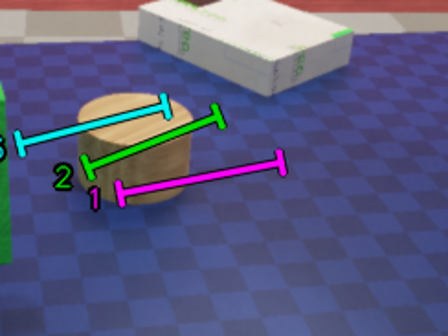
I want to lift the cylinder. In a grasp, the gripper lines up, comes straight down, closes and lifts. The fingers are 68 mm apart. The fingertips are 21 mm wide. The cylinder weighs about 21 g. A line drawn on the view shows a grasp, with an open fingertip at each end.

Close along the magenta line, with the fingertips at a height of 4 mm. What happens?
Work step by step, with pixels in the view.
Open fingertips: (120, 193) and (281, 162)
Way in: a finger hits the cylinder at (115, 144).
Answer: A finger hits the cylinder on the way in.
